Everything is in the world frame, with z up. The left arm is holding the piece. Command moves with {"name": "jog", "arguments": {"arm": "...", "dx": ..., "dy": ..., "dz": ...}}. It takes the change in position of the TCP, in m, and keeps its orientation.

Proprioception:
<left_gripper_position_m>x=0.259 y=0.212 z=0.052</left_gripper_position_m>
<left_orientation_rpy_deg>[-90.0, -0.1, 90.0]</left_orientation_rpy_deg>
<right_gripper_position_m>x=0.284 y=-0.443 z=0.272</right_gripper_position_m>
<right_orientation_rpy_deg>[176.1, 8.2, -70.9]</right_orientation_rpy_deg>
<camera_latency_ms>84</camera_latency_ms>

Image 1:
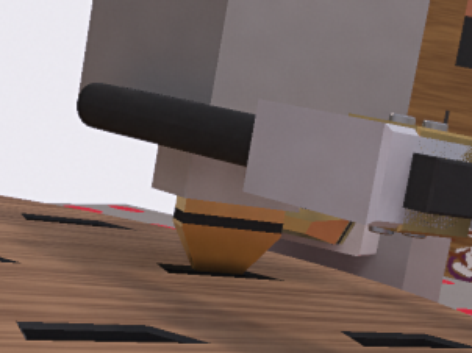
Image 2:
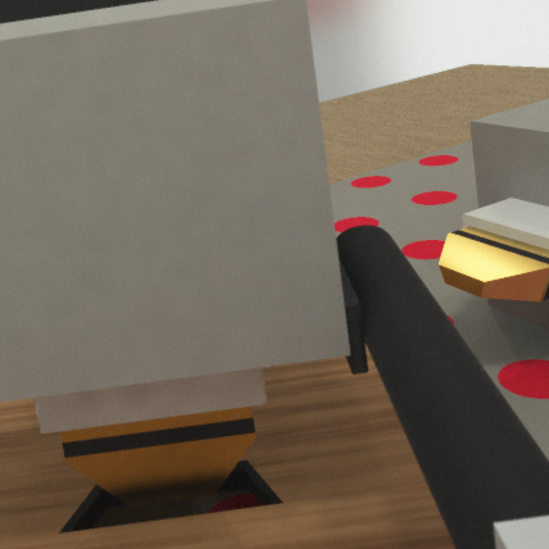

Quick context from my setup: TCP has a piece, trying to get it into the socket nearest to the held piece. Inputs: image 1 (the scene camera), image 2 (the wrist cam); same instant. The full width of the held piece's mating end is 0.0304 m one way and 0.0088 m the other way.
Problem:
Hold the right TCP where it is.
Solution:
{"name": "jog", "arguments": {"arm": "right", "dx": 0.000, "dy": 0.000, "dz": 0.000}}
